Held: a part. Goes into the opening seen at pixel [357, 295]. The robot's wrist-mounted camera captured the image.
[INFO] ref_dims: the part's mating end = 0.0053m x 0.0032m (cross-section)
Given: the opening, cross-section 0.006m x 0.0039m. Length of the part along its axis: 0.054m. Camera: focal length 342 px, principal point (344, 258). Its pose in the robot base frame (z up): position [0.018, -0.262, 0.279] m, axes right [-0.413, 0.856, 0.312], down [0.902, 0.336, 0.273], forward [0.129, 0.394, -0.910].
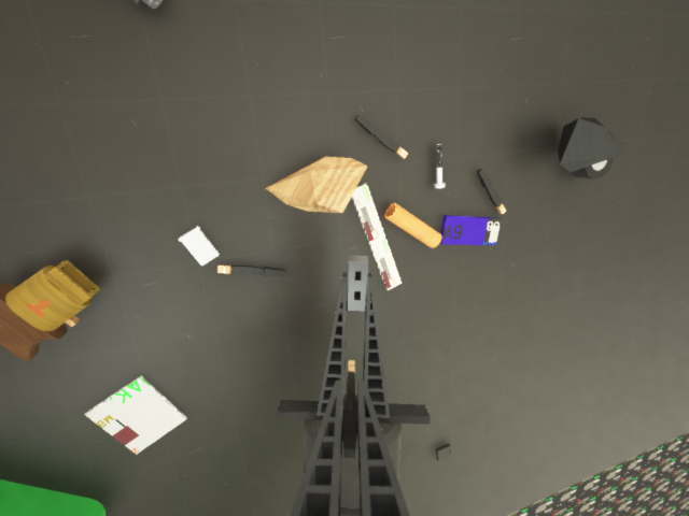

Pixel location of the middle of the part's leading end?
(351, 364)
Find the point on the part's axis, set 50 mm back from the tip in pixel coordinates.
(349, 444)
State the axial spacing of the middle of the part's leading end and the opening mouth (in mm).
65.0 mm
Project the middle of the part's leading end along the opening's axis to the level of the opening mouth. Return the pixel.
(352, 310)
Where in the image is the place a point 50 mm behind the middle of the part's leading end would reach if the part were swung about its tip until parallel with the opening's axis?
(351, 443)
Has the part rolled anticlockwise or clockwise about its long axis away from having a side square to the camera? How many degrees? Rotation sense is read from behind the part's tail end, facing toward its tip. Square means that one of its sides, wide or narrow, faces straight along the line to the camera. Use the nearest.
Hard to tell from this view: somewhere between 28 deg clockwise and 7 deg anticlockwise. A closer look or another angle would help.
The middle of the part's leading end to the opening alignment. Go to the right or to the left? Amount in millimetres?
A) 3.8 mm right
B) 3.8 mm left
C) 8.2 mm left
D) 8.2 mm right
A
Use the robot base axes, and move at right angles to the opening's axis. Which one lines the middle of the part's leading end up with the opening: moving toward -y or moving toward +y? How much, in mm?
-y, 1.7 mm
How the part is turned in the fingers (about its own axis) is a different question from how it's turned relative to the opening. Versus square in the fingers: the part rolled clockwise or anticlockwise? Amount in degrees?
Unclear from this view: probably between 30 deg clockwise and 5 deg anticlockwise. I'd look again from closer, or from another side.
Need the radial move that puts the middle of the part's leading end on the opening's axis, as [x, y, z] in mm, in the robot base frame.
[-11.4, -1.7, 1.0]
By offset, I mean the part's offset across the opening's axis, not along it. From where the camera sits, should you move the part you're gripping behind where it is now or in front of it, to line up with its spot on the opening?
In front
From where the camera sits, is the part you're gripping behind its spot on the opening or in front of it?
Behind
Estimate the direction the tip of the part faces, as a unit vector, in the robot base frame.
[-0.15, 0.31, -0.94]
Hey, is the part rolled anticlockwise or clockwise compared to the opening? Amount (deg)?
Unclear from this view: probably between 18 deg clockwise and 17 deg anticlockwise. I'd look again from closer, or from another side.
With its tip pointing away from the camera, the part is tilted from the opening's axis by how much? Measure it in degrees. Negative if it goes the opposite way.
-1
